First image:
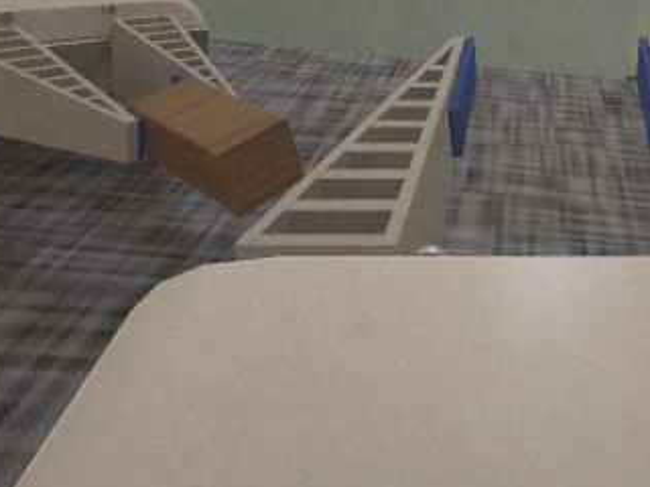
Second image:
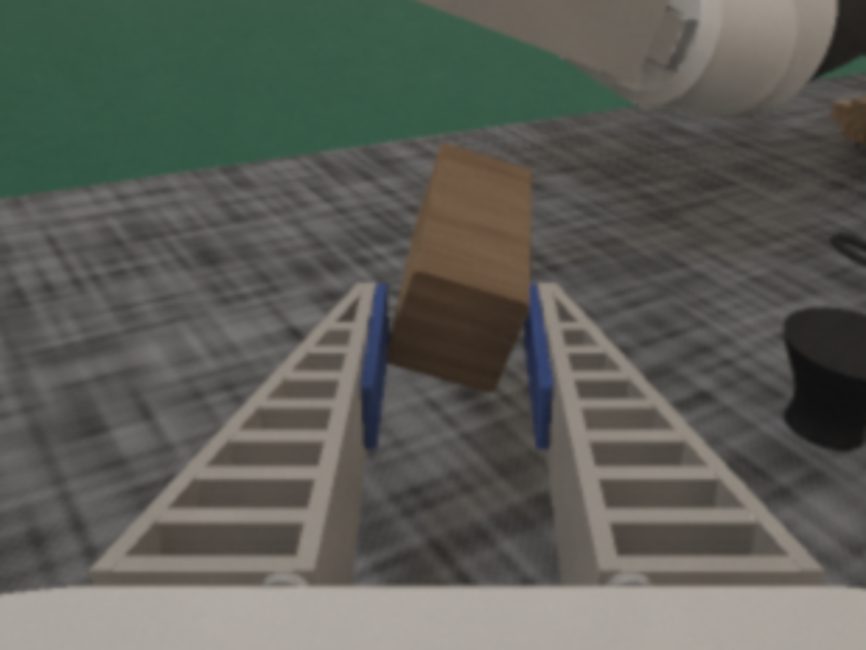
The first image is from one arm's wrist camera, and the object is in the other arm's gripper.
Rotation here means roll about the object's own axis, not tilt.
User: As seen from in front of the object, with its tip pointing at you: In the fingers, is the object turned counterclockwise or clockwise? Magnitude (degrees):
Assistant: counterclockwise, 17.2°
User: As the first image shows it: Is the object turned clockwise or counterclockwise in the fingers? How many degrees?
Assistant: counterclockwise, 17.2°
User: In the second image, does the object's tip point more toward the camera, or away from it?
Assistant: away
